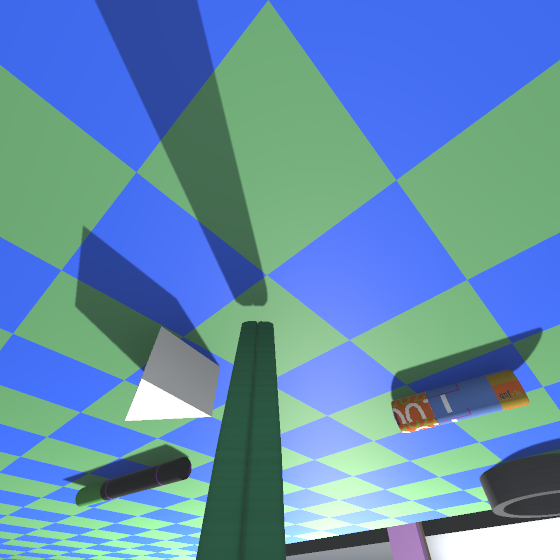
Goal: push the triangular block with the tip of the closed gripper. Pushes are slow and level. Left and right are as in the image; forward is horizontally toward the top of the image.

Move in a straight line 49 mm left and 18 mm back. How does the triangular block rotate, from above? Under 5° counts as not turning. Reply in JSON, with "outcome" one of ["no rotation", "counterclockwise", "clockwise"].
{"outcome": "counterclockwise"}
